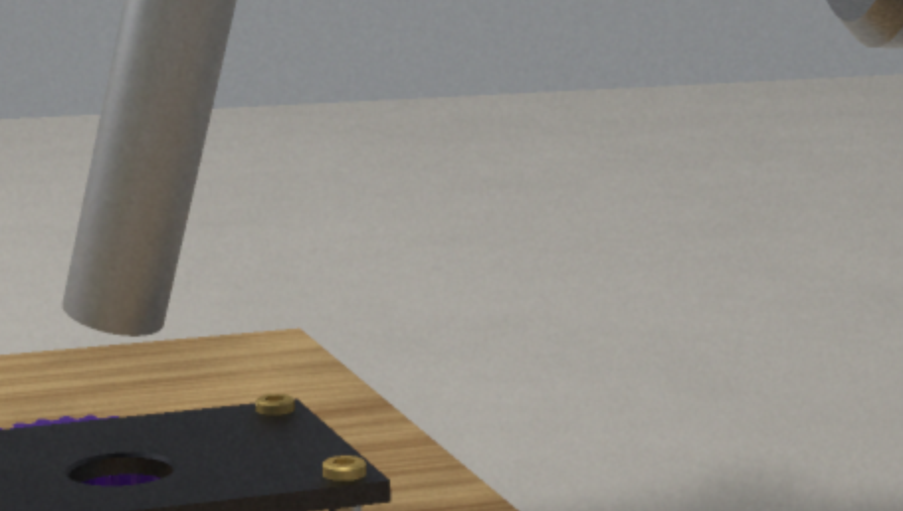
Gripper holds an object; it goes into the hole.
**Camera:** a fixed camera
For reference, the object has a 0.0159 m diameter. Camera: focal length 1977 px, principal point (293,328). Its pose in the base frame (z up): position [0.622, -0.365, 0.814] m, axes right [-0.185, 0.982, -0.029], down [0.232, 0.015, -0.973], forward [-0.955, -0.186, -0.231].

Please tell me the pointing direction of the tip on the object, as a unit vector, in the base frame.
[-0.09, -0.28, -0.96]

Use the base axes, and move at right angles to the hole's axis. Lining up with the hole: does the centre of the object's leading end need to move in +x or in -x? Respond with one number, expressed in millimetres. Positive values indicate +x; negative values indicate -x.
2

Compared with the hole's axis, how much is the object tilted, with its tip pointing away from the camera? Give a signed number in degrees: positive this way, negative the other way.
10.0

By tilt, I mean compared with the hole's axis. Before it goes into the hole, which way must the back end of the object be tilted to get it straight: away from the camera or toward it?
The back end must be tilted 10.0° away from the camera.

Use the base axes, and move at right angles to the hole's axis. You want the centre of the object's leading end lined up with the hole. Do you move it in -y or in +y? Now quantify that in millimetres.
+y, 1 mm
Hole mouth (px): (120,468)
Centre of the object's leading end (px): (113,313)
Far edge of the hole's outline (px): (120,453)
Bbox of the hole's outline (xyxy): [68, 453, 172, 484]
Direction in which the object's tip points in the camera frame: [-0.23, 0.90, 0.36]

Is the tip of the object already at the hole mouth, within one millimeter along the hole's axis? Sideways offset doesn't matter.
No
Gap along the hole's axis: 24 mm
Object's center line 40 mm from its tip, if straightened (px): (99,51)
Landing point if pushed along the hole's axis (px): (121,464)
